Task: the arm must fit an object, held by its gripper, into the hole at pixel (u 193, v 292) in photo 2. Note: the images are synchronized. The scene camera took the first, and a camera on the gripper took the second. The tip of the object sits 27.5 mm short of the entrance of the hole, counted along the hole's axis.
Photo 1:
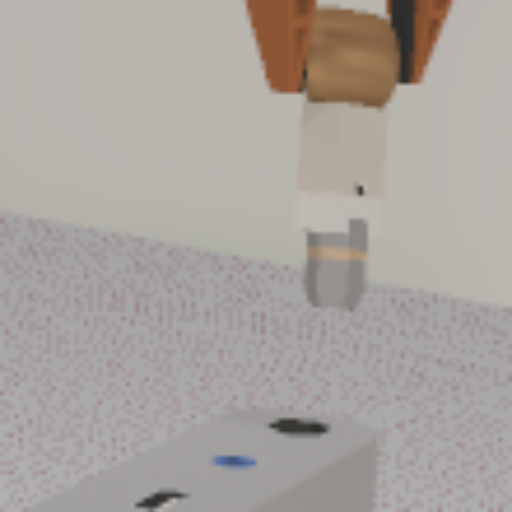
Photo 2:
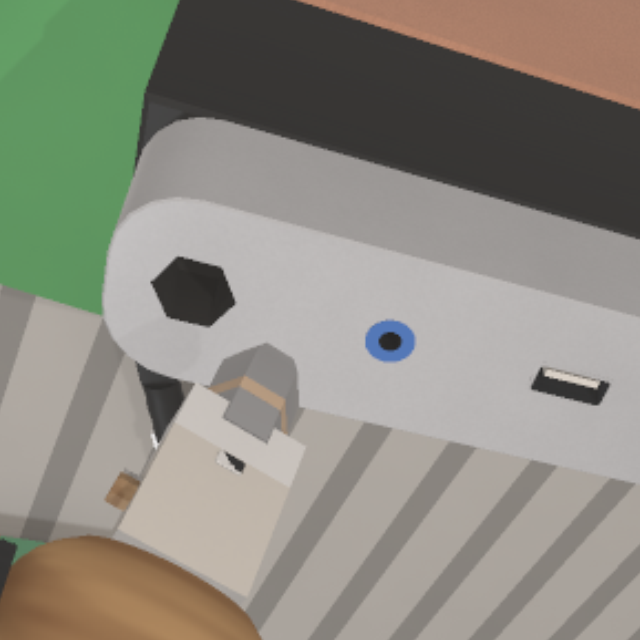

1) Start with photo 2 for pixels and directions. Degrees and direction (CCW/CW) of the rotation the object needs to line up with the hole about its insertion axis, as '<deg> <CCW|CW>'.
15 CCW

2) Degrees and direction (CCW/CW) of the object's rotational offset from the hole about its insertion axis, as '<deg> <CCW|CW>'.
15 CW

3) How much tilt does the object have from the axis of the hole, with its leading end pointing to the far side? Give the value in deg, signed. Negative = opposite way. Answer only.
-4

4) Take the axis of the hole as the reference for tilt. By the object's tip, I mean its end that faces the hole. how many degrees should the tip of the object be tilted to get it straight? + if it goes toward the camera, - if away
-4°

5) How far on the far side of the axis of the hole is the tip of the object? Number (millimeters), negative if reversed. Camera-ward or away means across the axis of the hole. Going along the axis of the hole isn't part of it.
-9.7

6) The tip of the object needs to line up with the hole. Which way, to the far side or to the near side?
far side

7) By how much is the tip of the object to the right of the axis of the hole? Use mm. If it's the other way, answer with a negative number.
12.0
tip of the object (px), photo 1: (333, 308)
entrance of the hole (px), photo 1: (299, 427)
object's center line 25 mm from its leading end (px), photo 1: (341, 176)
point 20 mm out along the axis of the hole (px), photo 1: (305, 328)
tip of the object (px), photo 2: (268, 367)
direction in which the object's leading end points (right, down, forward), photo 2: [0.18, -0.70, 0.69]
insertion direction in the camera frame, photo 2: [-0.03, -0.71, 0.71]
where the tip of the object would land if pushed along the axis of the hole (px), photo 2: (282, 256)
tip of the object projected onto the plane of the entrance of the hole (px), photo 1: (324, 447)

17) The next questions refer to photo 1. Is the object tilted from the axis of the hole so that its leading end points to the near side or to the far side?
near side
